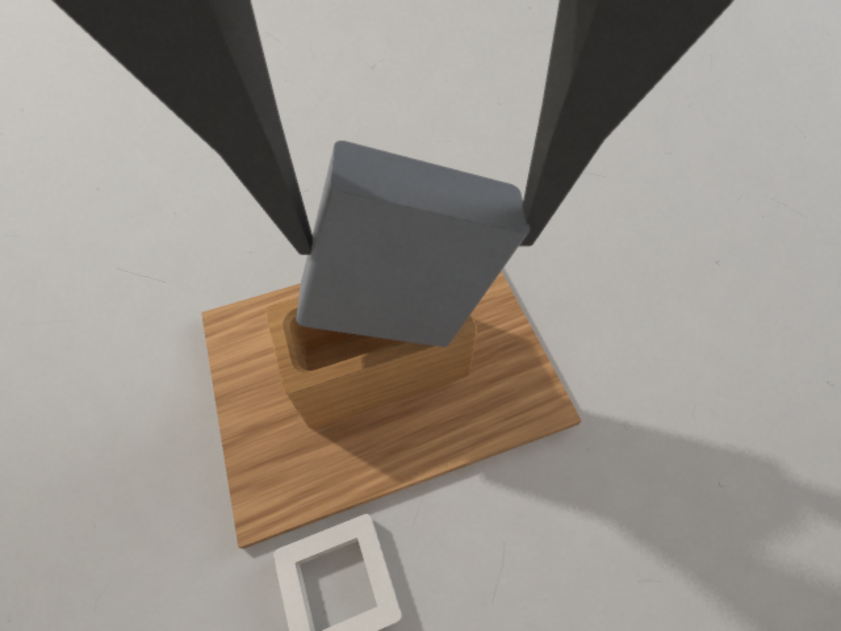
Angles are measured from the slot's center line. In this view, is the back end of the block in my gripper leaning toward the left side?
No

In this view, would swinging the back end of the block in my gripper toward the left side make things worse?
No

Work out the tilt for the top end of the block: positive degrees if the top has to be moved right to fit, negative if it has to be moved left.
-21.0°

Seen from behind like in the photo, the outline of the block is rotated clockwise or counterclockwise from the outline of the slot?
clockwise

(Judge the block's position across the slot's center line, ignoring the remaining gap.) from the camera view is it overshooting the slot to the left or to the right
to the right

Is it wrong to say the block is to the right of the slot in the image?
No

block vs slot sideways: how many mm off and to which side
2.8 mm, right

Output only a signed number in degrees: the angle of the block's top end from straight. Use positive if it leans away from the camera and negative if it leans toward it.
2.1

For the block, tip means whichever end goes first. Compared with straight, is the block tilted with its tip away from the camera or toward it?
It's tilted with its tip toward the camera.

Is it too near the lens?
Yes

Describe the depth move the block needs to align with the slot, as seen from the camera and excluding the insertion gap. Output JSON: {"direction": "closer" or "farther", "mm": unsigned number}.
{"direction": "farther", "mm": 4.4}

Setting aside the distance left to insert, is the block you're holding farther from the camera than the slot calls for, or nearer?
Nearer
